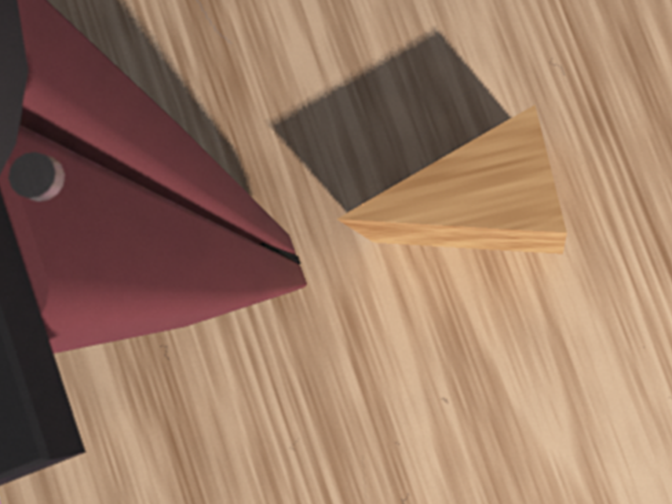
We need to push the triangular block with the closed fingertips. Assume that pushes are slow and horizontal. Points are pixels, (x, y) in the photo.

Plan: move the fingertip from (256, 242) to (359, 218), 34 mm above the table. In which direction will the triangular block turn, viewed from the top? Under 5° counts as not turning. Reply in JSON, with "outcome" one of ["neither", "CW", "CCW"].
{"outcome": "neither"}
